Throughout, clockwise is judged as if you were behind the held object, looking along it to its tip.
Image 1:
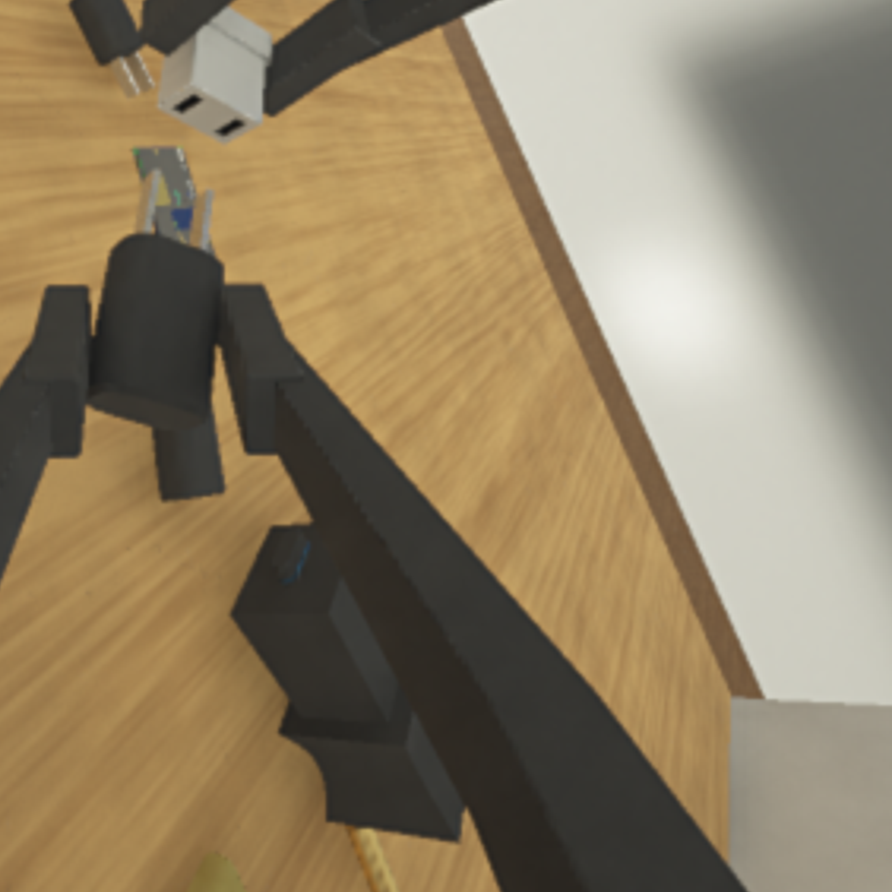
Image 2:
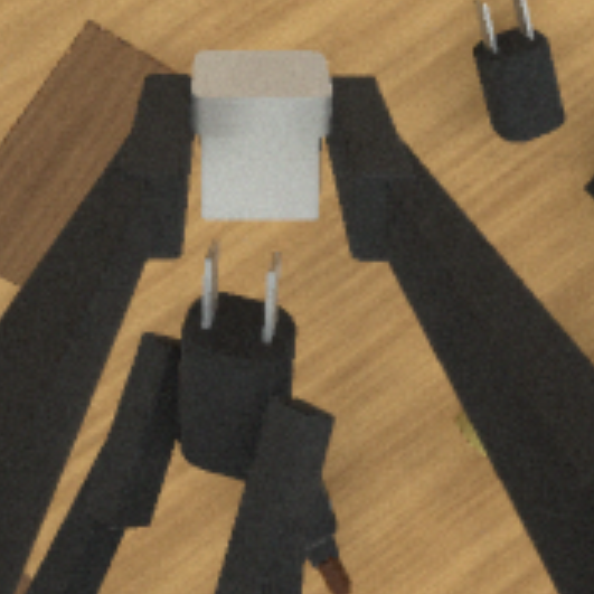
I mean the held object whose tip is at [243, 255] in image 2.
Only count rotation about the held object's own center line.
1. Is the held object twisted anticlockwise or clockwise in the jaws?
clockwise
